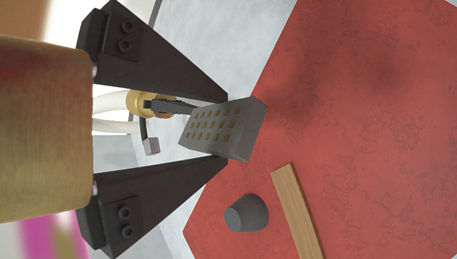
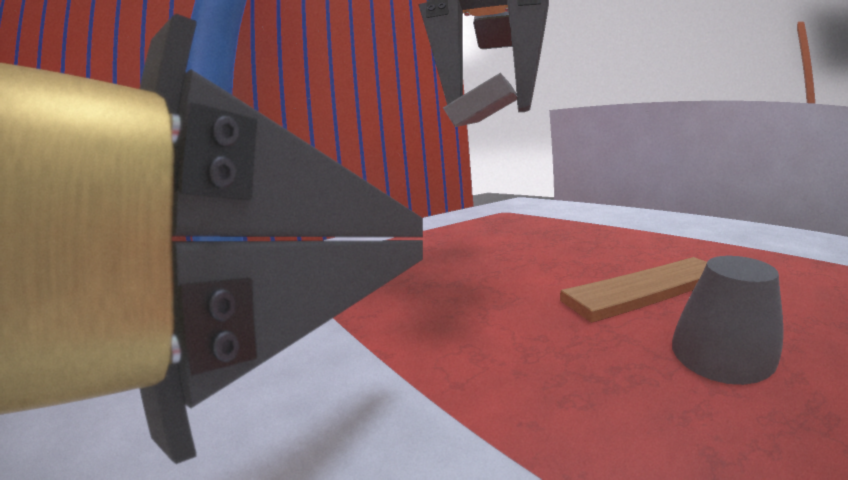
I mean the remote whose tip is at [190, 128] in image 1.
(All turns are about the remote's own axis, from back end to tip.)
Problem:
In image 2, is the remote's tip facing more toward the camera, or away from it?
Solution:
Toward
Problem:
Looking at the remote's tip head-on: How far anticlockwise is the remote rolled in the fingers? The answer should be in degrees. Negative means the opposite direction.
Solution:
26
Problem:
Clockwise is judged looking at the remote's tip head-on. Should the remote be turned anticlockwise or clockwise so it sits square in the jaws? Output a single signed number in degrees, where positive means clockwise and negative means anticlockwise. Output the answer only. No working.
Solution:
26
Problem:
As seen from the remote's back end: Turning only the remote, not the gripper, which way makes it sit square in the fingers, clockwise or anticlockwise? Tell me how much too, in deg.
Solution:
26° anticlockwise
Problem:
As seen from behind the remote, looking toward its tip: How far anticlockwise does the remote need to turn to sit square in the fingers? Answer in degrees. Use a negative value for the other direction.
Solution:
26
